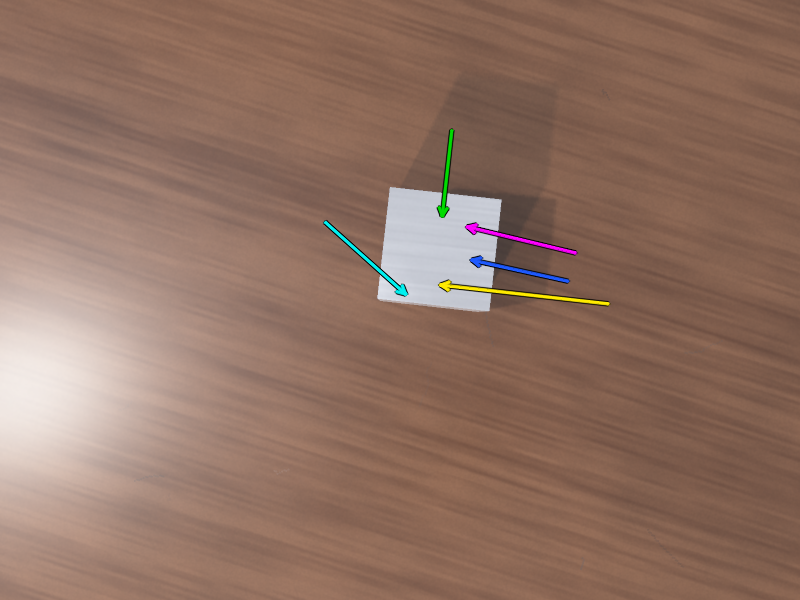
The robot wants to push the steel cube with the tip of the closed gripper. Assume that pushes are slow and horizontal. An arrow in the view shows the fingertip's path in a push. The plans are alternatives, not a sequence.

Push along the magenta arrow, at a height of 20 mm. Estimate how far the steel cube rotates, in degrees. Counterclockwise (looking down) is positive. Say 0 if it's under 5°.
18

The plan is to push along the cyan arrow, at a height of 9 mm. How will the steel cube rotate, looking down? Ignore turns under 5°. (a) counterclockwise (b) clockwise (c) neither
a
